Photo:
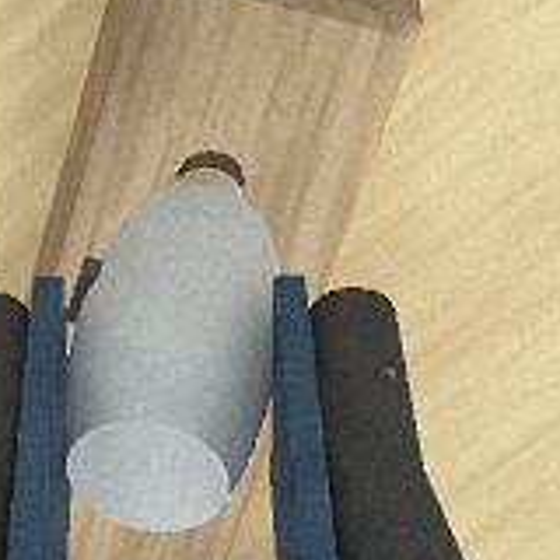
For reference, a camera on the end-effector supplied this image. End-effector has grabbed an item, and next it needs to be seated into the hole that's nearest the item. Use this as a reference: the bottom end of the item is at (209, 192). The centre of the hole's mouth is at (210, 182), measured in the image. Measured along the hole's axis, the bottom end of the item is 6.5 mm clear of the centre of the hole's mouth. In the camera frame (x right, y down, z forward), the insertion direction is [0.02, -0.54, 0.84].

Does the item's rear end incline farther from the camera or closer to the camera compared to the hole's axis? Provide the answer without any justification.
farther
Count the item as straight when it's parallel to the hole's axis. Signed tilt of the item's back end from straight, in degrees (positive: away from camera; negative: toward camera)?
+10.9°
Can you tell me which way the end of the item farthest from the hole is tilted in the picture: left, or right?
Left
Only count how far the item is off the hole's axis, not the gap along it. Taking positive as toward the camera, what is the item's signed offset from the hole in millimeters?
+3 mm
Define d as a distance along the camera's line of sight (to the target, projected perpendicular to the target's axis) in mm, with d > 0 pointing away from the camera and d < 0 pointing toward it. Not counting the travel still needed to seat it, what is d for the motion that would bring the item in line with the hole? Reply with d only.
3
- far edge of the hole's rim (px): (209, 211)
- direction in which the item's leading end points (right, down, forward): [0.15, -0.68, 0.72]
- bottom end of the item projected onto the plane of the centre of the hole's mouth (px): (209, 144)
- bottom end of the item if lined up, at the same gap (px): (209, 230)
